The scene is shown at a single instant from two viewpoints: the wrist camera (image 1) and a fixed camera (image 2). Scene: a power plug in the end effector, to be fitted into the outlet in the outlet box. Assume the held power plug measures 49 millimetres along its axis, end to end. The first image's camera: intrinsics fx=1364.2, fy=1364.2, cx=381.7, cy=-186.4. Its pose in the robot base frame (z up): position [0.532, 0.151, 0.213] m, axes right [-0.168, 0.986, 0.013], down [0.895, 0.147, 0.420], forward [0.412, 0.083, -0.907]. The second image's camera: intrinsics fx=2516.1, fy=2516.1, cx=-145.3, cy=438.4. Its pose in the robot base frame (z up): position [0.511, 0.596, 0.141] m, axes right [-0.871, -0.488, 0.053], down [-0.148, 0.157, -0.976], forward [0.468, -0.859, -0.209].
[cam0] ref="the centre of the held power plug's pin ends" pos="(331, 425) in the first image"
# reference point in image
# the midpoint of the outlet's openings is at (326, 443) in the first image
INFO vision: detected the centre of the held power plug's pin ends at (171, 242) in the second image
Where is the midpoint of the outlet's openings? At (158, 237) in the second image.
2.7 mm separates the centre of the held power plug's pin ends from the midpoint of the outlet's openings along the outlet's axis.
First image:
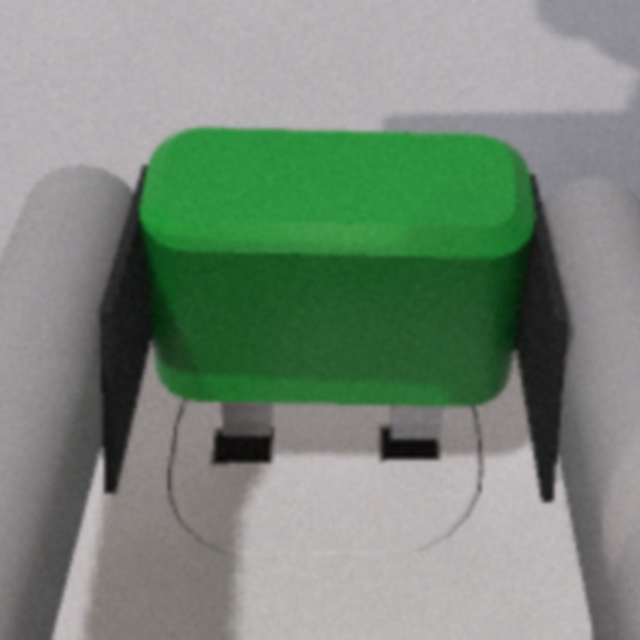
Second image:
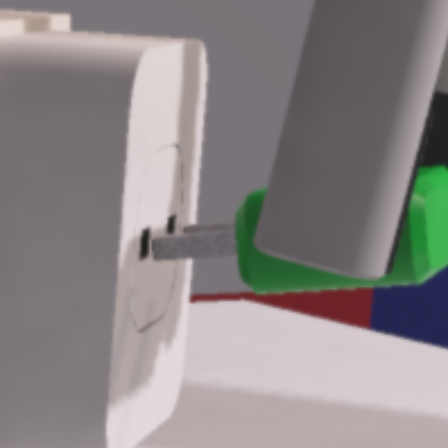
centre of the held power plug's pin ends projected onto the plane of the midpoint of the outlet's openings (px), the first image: (332, 440)
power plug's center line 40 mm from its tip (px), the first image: (337, 227)
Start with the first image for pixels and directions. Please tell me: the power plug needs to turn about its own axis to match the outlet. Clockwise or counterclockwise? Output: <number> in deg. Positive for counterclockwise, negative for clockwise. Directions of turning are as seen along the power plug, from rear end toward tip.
0.5
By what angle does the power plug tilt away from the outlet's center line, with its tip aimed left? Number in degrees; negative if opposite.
2.2
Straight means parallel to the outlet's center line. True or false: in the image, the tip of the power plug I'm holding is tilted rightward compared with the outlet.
False
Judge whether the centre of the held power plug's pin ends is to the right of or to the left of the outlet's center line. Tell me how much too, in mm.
right, 1 mm
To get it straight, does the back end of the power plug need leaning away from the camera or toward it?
Away from the camera
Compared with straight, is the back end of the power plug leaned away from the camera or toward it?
Toward the camera
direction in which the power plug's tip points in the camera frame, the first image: [-0.04, 0.82, 0.57]
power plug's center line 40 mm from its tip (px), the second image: (393, 225)
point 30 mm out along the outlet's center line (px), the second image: (323, 252)
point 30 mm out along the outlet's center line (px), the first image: (319, 269)
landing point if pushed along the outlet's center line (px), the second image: (156, 240)
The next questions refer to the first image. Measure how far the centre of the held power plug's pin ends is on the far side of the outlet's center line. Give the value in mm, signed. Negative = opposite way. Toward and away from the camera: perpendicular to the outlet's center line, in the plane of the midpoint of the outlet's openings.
1
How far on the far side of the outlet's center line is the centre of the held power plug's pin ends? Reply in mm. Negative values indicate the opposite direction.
1
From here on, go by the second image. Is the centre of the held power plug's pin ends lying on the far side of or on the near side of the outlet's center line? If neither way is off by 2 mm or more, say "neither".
neither
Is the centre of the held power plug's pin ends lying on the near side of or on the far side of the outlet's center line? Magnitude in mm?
near side, 1 mm
